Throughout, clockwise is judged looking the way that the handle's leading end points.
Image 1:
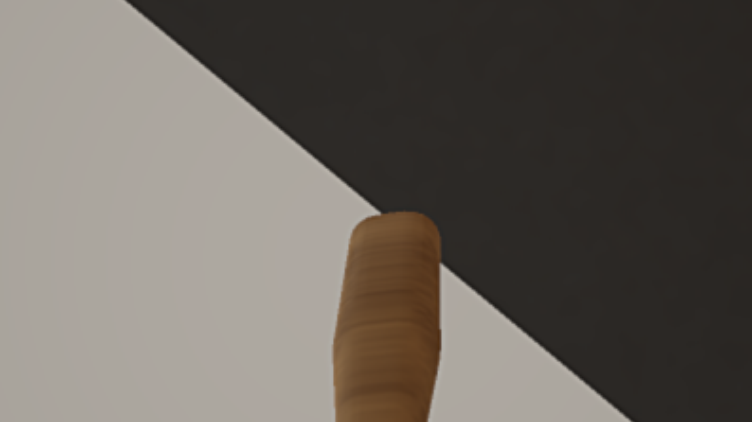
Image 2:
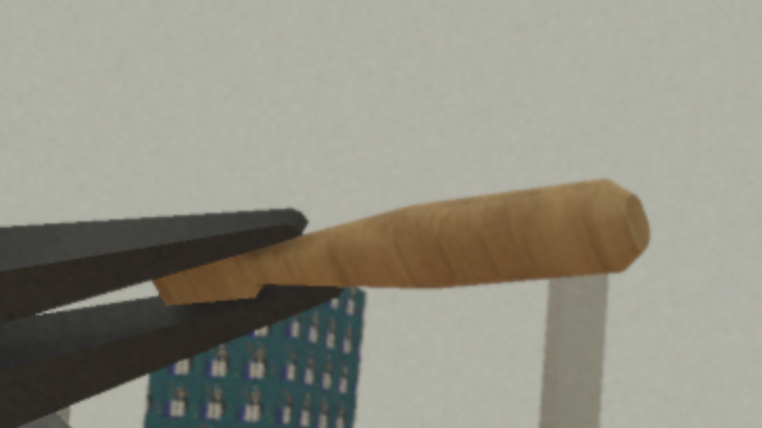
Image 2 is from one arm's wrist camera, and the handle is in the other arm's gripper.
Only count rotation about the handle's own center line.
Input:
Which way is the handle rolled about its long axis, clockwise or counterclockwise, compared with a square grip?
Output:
counterclockwise
